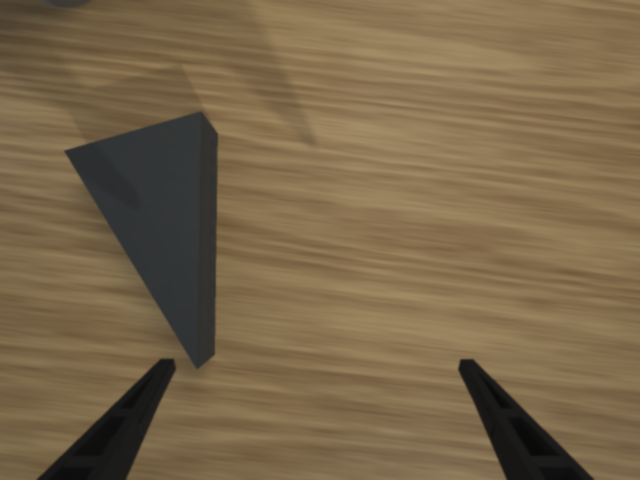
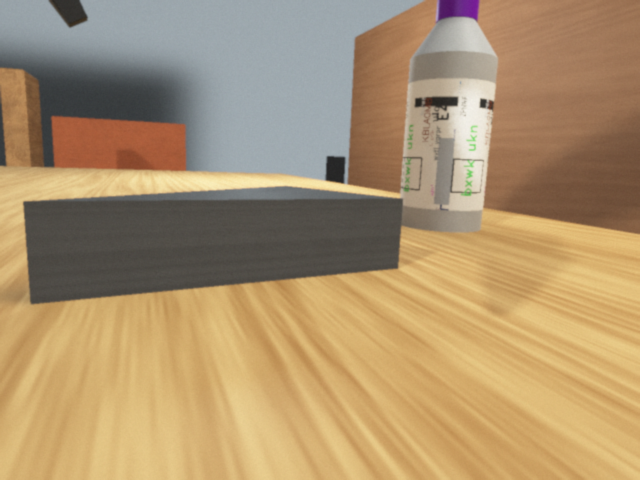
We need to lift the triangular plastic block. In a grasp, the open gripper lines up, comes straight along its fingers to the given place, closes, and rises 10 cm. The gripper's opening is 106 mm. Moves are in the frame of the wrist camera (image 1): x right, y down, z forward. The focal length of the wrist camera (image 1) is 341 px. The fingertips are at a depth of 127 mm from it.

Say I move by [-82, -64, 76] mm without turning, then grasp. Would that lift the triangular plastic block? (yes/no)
yes
